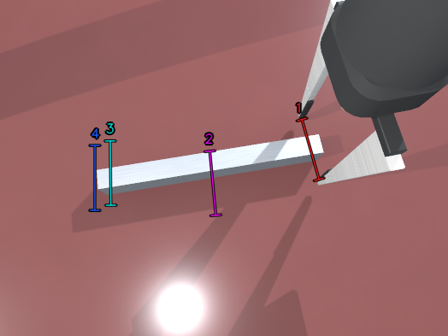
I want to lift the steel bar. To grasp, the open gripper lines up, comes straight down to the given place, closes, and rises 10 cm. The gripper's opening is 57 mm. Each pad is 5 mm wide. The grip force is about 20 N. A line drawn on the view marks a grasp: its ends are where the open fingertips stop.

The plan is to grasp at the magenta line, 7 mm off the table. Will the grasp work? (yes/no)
yes
